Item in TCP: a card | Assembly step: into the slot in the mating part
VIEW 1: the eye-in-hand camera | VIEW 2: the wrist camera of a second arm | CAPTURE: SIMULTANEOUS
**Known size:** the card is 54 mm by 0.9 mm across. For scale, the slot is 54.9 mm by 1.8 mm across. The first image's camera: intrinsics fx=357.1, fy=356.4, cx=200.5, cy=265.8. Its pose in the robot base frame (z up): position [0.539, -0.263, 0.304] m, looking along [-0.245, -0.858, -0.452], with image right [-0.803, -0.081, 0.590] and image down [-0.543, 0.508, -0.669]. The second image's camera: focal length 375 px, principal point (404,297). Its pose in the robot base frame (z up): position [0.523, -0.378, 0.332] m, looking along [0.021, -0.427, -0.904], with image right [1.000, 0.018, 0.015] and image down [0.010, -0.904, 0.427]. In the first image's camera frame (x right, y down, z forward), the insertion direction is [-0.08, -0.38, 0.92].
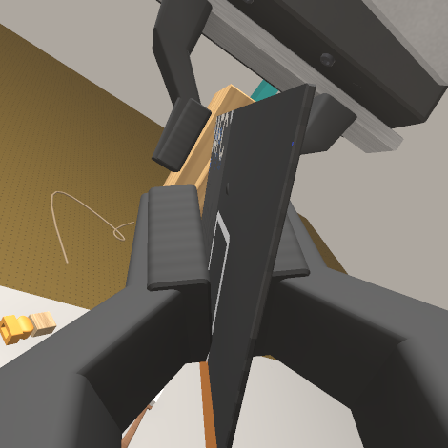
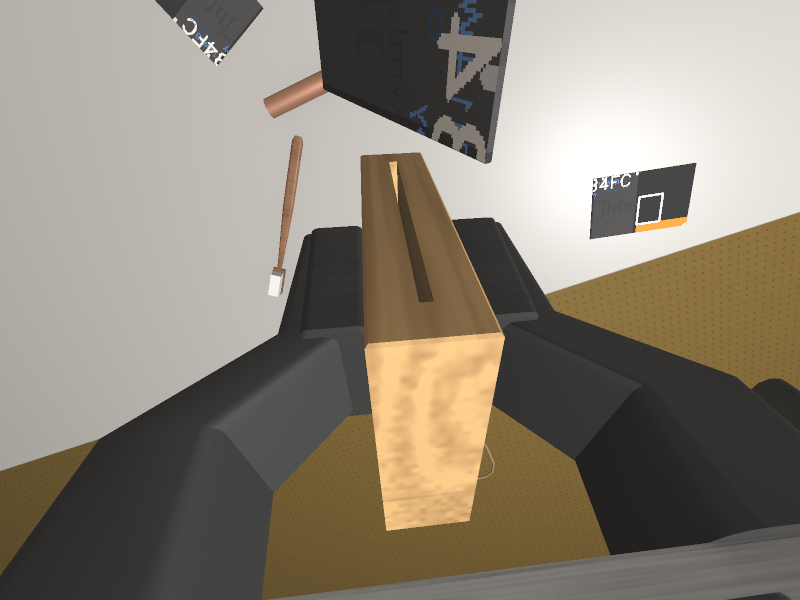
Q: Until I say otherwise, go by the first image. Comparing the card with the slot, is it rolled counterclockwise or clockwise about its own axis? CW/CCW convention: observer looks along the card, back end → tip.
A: counterclockwise
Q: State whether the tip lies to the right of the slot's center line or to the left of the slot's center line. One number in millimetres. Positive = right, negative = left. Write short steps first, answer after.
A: Tip at (205,202), slot at (198,183)
Gap along the axis ≈ 15.2 mm
Pushed straight in, it lands at (201,193)
Its miss has a component of 3.6 px right
Scale that way ≈ 2.67 px/mm
Offset = 3.6 / 2.67 = 1.3 mm
Answer: 1.3
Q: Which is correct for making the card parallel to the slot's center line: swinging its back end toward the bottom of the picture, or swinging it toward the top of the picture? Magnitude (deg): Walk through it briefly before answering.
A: Tip at (205,202)
50 mm back along its center line: (219,248)
If it were straight, that would be at (226,253)
The difference has a component of 5.0 px toward the top of the picture
At about 4.54 px/mm, that's 5.0 / 4.54 = 1.1 mm
Its back end leans asin(1.1 / 50) = 1° that way, so its tip points toward the bottom of the picture
Answer: down, 1°
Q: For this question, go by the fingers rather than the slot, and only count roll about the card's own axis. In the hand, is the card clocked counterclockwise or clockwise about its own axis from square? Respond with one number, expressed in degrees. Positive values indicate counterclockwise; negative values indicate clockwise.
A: -13
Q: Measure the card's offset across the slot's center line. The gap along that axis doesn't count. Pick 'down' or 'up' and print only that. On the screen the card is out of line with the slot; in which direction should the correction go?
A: up
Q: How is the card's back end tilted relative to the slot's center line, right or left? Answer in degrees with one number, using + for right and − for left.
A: -2
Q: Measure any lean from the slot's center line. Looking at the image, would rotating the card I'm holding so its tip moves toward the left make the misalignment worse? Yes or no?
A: No
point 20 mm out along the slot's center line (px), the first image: (202,193)
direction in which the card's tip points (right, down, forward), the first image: [-0.05, -0.36, 0.93]
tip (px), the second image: (381,115)
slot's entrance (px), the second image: (404,209)
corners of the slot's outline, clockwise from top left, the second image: (389,162), (396,162), (433,298), (418,300)
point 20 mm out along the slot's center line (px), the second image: (401,83)
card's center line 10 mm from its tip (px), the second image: (380,40)
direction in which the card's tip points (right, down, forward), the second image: [-0.02, 0.79, 0.61]
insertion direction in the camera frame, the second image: [0.02, 0.79, 0.61]
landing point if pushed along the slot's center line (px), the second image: (386,204)
